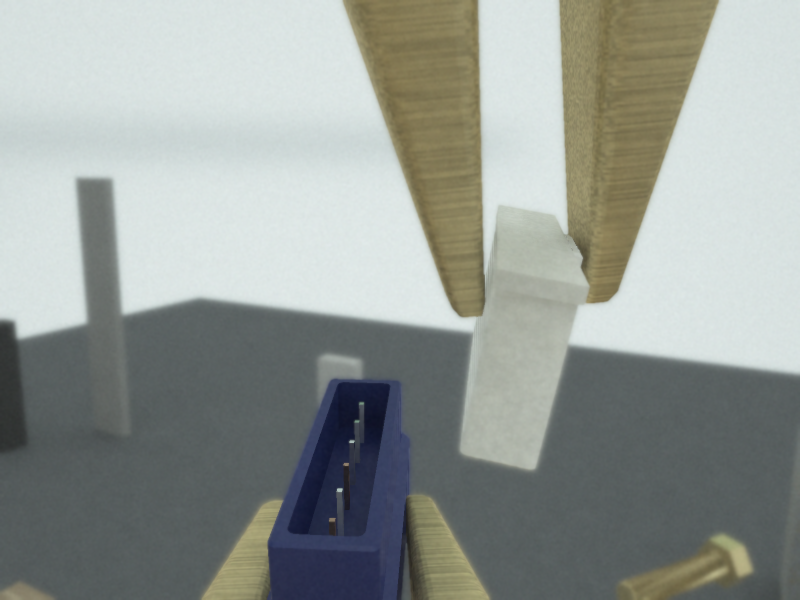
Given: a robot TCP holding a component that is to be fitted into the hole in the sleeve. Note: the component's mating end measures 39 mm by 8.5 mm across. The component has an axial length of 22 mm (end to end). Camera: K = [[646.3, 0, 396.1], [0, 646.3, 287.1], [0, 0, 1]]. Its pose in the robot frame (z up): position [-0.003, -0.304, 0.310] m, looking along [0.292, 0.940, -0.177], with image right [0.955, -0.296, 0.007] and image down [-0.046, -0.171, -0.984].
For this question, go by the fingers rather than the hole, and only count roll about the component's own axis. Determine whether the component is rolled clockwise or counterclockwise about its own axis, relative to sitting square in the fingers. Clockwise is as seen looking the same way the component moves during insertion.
Clockwise
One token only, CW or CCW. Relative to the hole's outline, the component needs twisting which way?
CCW
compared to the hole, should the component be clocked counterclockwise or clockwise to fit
counterclockwise
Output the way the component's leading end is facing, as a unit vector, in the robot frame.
[-0.11, 0.17, -0.98]
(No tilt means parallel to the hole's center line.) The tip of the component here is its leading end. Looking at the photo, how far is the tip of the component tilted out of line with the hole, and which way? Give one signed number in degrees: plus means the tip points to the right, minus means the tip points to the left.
-9.2°
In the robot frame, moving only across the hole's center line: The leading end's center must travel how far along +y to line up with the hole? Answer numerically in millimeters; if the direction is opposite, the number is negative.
6.7
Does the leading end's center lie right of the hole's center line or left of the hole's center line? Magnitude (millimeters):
Right, 20.6 mm
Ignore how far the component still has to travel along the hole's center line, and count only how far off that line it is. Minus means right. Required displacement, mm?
20.6 mm
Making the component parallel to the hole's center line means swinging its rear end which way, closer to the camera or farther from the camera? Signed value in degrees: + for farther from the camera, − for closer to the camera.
0.2
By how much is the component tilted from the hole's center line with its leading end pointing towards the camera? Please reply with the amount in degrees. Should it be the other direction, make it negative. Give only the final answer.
-0.2
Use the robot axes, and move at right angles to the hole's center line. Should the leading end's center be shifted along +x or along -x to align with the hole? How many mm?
-x, 19.5 mm
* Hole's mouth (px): [348, 443]
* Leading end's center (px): [497, 387]
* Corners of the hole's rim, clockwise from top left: [338, 381], [390, 383], [364, 537], [285, 533]
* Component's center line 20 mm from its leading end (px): [530, 247]
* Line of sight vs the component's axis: 65.6°
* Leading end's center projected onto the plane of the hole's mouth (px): [494, 445]
